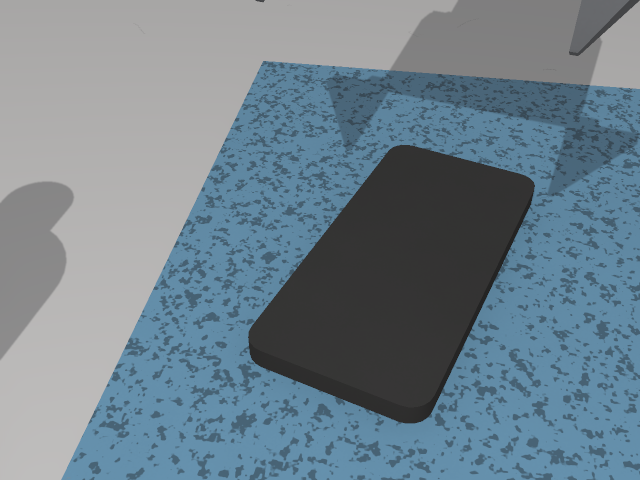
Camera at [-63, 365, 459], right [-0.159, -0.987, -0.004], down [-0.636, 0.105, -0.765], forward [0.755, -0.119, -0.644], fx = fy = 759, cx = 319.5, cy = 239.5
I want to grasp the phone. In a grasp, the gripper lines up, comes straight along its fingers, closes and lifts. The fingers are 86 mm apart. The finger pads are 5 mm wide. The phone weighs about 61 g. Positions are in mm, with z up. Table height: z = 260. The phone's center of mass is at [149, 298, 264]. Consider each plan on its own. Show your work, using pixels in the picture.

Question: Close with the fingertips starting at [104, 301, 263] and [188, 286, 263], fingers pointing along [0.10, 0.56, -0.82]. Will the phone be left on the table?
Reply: Open fingertips: [430, 349] and [411, 198]
Their height above the table: 3 mm
Way in: a finger hits the phone at [449, 339].
Answer: Yes.

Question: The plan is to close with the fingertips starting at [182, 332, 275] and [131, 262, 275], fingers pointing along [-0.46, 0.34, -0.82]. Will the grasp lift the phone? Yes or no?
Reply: Open fingertips: [307, 193] and [515, 257]
Their height above the table: 15 mm
Way in: clear.
Between the pads: nothing. They close 7 mm short of it.
Answer: No

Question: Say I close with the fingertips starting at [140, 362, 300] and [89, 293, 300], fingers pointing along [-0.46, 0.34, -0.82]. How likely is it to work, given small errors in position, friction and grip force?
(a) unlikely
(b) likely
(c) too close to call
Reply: Open fingertips: [236, 217] and [481, 299]
Their height above the table: 40 mm
Way in: clear.
Between the pads: nothing. They close 37 mm short of it.
Answer: a
